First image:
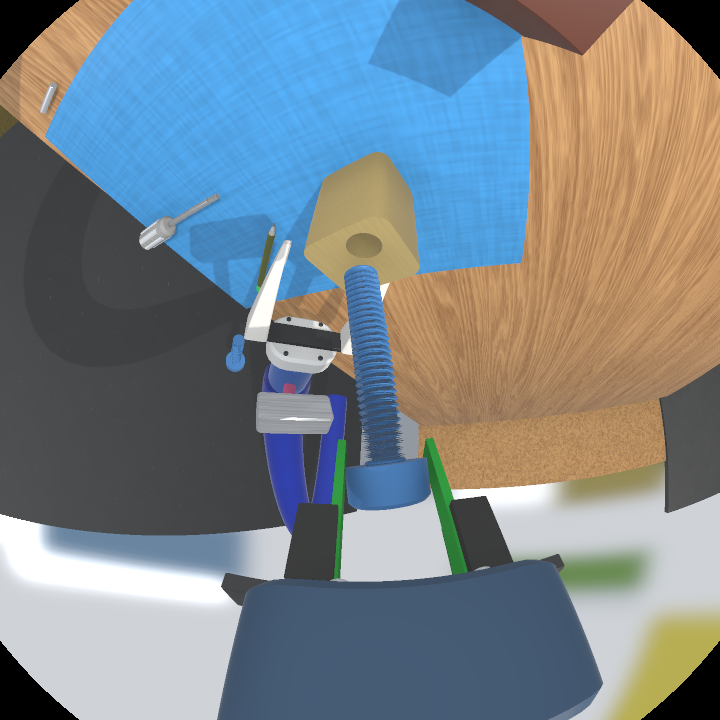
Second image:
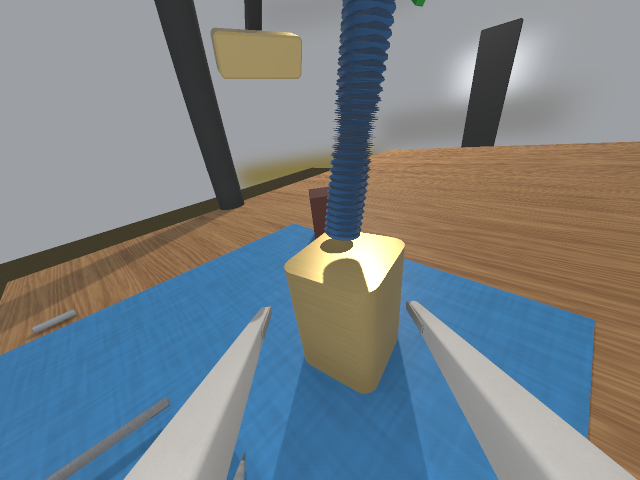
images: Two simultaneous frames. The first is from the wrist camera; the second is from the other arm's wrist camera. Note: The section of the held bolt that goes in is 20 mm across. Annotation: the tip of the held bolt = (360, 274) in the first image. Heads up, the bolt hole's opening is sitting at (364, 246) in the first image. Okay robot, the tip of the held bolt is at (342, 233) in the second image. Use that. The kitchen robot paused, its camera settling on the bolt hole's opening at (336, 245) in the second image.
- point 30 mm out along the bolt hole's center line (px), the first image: (361, 287)
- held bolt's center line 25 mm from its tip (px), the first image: (366, 312)
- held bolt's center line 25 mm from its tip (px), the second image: (347, 187)
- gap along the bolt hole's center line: 12 mm
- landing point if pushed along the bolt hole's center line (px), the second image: (343, 253)
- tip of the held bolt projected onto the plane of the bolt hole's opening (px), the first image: (362, 258)

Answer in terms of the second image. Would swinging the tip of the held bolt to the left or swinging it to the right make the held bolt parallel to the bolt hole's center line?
right

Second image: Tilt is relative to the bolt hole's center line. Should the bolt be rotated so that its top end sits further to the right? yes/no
no

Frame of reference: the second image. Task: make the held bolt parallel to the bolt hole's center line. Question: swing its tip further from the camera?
yes

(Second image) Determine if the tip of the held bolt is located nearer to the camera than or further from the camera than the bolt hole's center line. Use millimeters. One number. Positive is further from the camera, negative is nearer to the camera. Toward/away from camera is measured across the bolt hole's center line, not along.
-10
